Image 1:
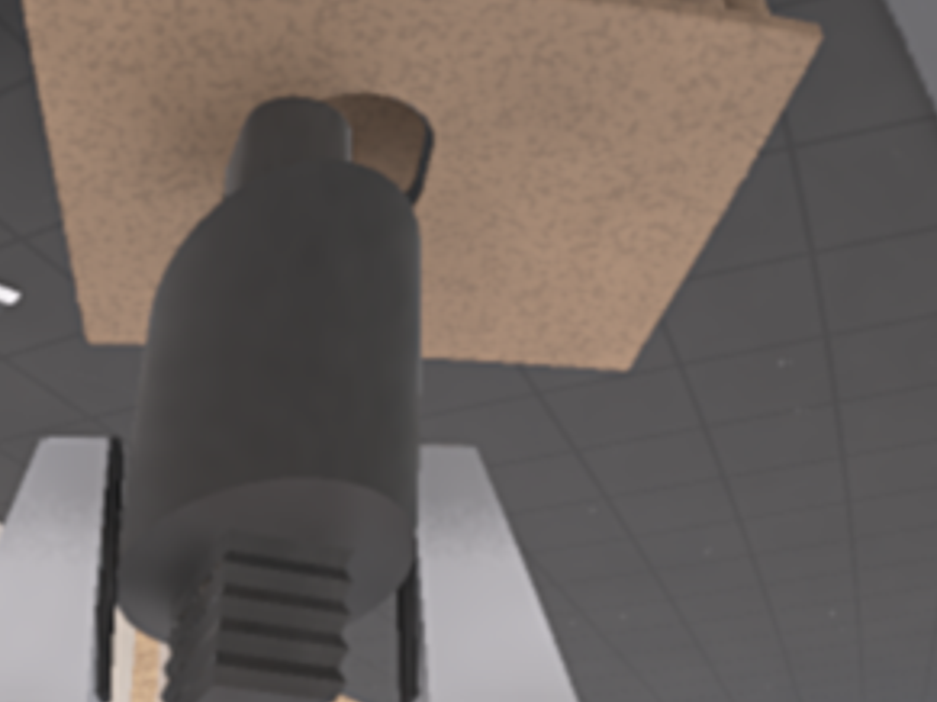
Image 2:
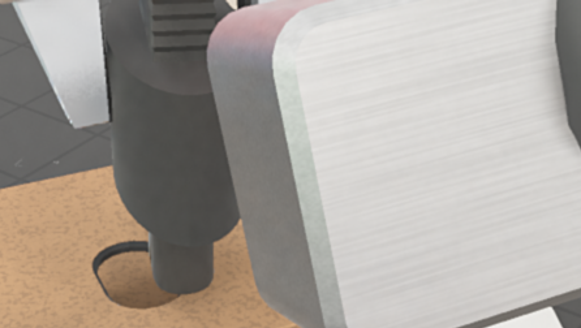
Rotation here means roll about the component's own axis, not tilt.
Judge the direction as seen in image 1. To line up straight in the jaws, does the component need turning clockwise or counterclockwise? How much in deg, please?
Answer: 13 deg counterclockwise
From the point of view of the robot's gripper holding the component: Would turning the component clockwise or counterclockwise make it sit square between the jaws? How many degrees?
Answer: 13 deg counterclockwise
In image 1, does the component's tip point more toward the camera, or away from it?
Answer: away
